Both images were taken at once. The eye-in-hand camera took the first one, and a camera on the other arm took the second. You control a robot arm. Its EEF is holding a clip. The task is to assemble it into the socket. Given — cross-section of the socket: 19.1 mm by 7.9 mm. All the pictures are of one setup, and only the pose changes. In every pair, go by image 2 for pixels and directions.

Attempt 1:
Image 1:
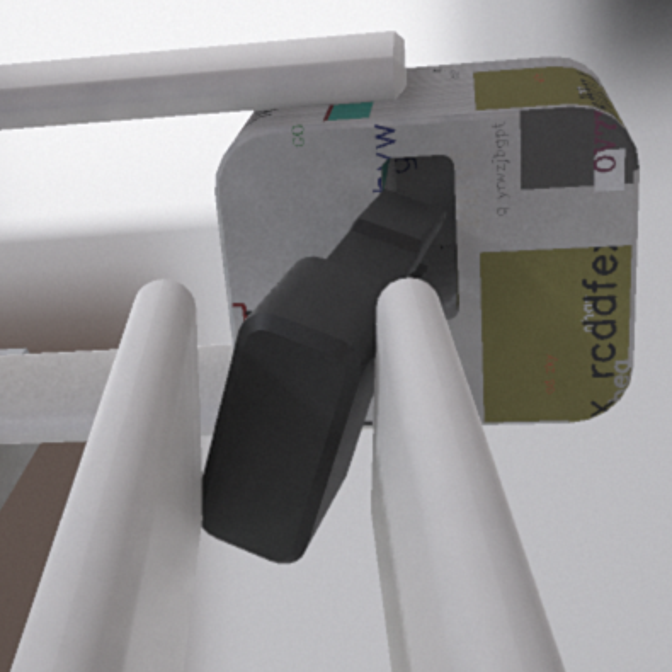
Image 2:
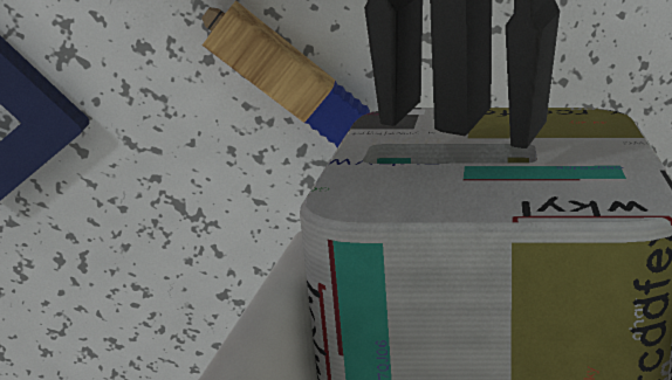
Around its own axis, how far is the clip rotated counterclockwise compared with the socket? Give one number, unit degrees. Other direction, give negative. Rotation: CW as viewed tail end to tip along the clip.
-20
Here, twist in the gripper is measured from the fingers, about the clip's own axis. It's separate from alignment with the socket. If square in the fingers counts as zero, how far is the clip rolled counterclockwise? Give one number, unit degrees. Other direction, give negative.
-14
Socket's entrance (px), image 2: (451,153)

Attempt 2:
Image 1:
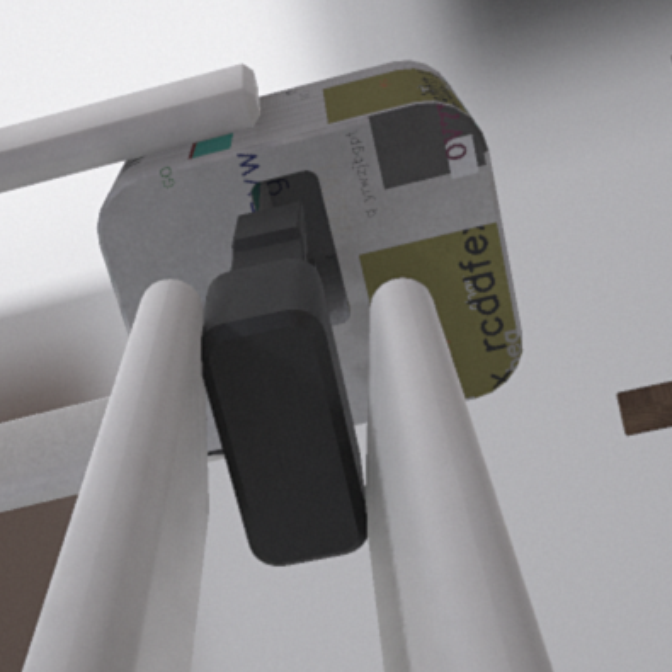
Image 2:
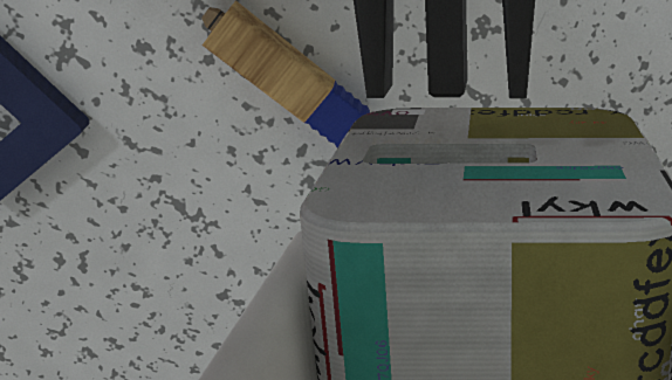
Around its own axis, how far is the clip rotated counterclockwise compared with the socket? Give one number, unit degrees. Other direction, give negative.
-1
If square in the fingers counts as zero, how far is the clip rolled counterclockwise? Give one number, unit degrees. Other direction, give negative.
+13
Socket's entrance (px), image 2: (451,153)

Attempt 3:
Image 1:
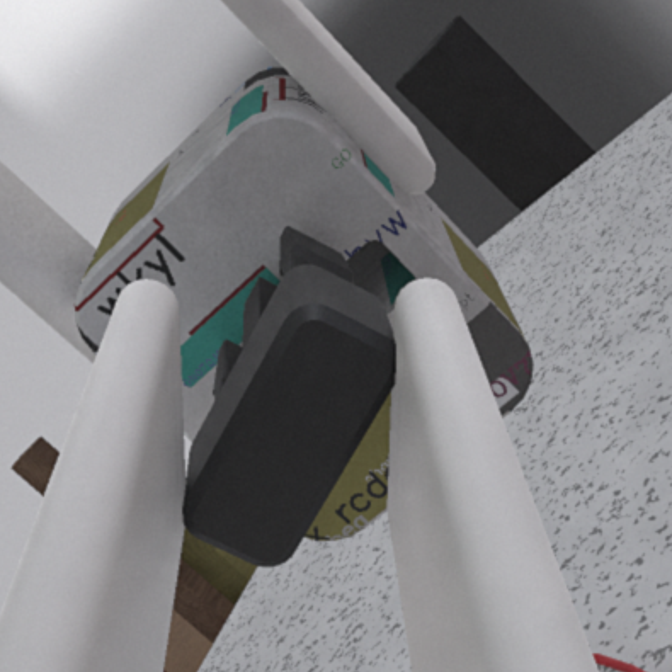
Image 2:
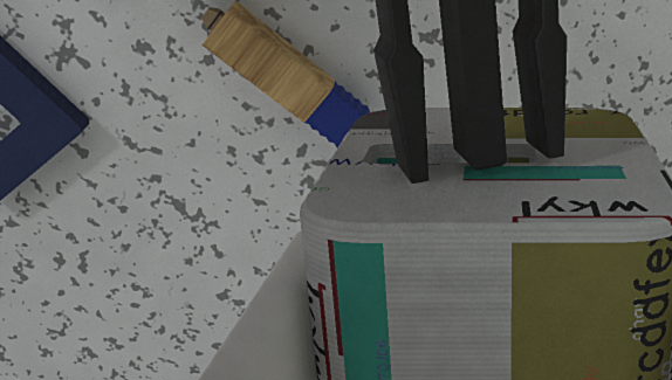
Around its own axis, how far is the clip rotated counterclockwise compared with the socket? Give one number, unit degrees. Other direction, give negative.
+18
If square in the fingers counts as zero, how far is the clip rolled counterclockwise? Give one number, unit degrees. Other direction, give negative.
-28
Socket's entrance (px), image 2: (451,153)

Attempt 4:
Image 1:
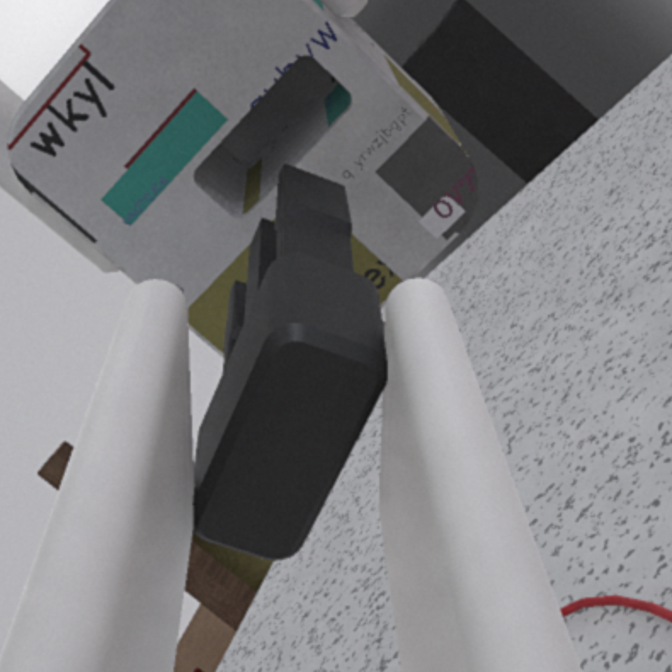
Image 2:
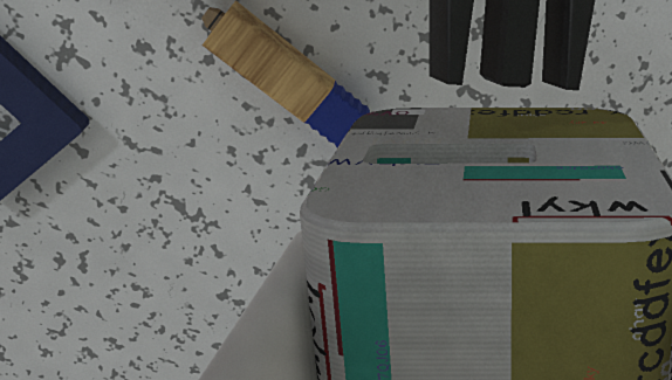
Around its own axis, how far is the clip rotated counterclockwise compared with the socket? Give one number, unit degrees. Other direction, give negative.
+22
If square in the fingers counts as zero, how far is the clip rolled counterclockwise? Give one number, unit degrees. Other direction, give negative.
-22
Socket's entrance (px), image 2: (451,153)

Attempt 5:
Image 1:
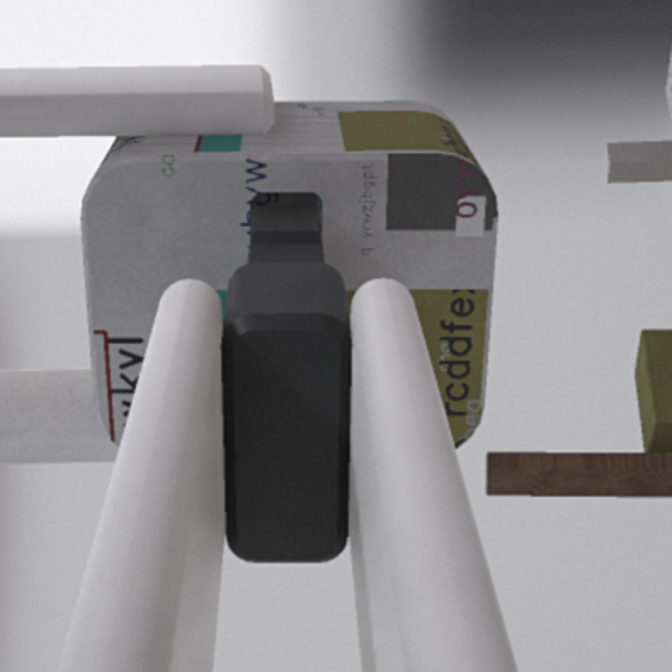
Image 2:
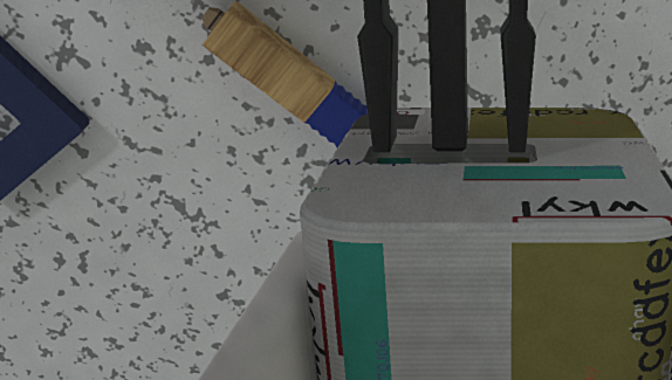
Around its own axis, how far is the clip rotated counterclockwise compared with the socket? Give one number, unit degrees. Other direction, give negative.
0
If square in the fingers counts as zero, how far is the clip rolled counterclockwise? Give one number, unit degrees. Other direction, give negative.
0
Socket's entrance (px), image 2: (451,153)

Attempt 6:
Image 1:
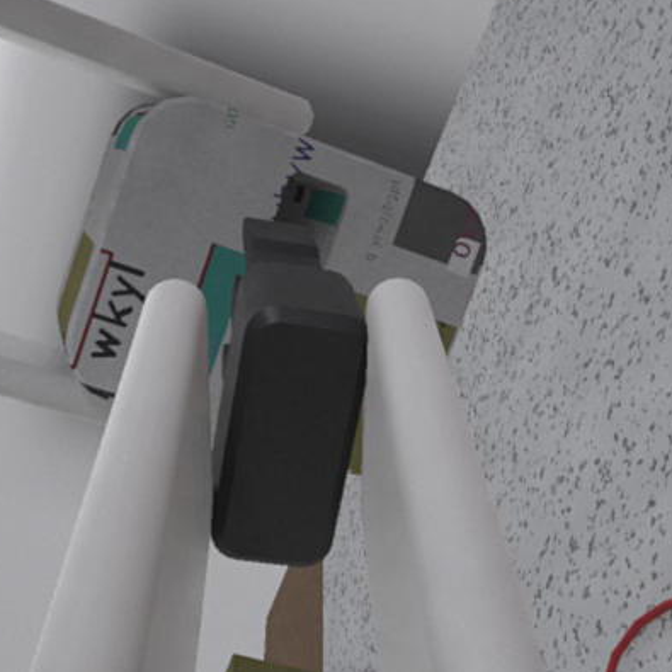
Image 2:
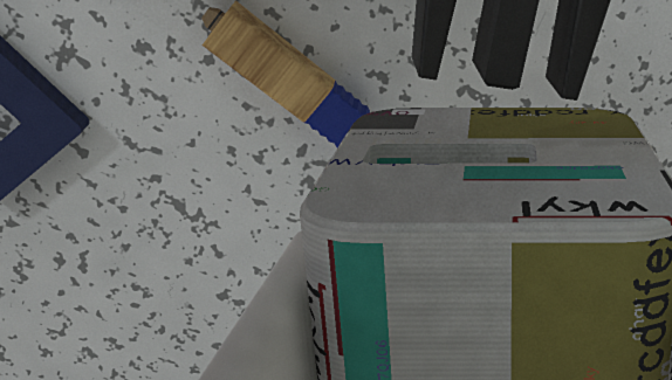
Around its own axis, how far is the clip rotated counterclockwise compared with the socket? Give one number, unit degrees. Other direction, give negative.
+12
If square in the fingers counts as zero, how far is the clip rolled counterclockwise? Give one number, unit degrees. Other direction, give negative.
-10
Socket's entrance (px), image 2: (451,153)
